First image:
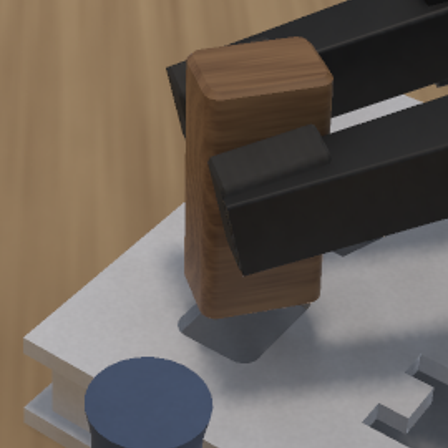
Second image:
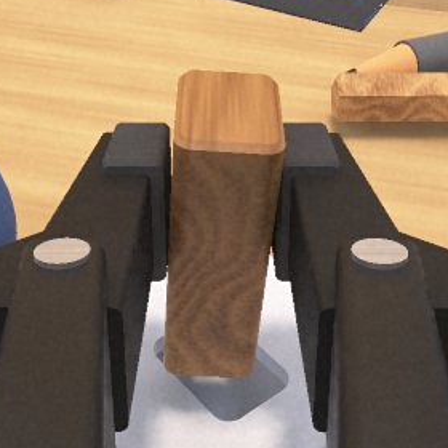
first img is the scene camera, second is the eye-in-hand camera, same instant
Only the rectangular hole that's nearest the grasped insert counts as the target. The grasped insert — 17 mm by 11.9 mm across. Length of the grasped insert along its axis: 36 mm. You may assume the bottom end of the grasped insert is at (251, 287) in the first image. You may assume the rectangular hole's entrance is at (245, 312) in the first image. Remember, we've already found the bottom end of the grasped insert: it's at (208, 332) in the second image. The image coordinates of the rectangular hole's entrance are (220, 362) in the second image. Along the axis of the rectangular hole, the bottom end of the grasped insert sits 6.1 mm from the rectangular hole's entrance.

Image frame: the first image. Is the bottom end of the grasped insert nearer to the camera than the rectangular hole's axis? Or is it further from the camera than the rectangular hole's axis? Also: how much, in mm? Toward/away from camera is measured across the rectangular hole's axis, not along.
Nearer, 1.7 mm
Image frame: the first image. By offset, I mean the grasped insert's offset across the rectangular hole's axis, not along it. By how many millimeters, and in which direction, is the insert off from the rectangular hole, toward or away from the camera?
1.7 mm toward the camera
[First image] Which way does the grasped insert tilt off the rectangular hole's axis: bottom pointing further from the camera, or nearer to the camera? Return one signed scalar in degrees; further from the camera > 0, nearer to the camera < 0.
-1.5
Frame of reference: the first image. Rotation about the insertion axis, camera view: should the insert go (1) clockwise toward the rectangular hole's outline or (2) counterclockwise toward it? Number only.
2
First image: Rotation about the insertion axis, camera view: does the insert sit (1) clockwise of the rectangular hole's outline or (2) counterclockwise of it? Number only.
1
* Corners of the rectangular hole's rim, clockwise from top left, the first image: (169, 327), (242, 260), (318, 298), (248, 369)
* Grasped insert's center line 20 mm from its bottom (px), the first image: (255, 167)
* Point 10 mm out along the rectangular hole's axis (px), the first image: (249, 257)
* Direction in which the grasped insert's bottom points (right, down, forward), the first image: [0.00, 0.88, 0.47]
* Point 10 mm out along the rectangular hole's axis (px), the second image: (222, 313)
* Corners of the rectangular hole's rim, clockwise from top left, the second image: (146, 345), (215, 306), (297, 380), (225, 428)
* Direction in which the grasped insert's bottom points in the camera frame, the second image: [-0.07, 0.80, 0.60]
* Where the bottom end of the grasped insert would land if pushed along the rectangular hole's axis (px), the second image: (207, 362)
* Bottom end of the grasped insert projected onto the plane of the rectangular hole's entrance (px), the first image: (248, 321)
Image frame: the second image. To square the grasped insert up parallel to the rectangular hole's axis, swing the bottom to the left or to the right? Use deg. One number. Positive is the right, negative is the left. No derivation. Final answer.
2.1
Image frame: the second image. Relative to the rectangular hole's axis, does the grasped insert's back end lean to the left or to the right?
Right
